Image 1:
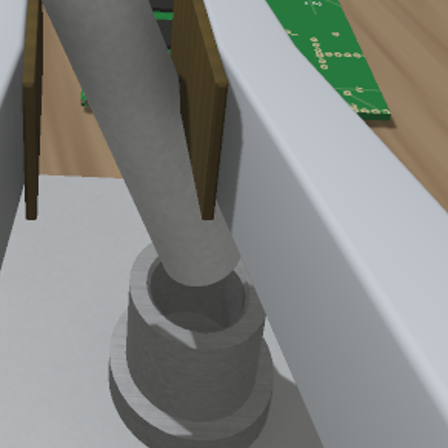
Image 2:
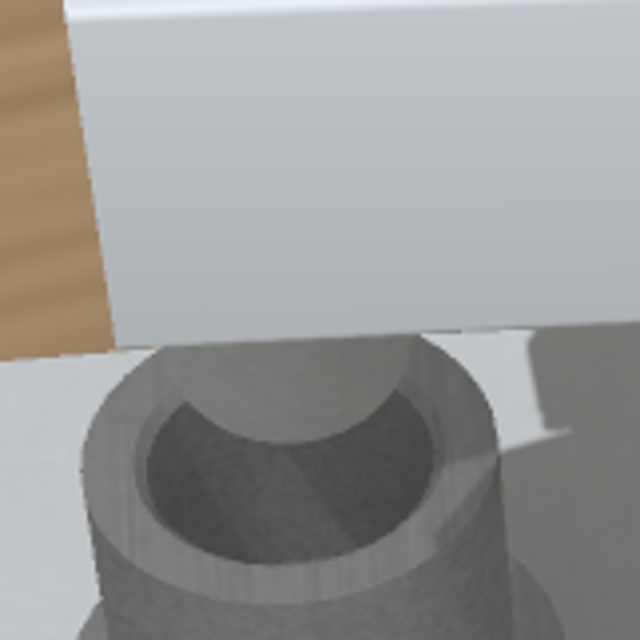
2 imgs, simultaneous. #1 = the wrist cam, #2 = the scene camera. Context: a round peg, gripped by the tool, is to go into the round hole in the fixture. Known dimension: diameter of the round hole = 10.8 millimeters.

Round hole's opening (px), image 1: [197, 286]
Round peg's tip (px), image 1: [201, 249]
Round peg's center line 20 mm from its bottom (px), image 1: [144, 114]
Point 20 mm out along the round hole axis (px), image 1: [211, 151]
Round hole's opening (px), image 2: [289, 454]
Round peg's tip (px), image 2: [287, 328]
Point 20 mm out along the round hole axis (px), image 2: [238, 43]
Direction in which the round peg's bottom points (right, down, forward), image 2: [-0.04, 0.32, 0.95]
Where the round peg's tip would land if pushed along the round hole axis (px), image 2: [302, 454]
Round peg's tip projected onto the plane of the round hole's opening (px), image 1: [197, 290]

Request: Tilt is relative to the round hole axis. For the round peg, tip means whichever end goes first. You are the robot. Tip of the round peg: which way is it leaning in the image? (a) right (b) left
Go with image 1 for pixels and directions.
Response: a

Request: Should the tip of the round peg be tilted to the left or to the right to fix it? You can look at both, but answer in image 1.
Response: The tip should be tilted to the left.

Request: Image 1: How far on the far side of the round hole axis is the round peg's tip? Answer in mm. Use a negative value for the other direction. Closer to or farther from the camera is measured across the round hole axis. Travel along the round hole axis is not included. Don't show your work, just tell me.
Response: -1

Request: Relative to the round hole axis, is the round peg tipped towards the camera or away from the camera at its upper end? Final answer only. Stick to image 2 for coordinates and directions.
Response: Towards

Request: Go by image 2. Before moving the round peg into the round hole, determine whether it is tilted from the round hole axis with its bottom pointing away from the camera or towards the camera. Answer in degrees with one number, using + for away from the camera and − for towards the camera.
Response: +21
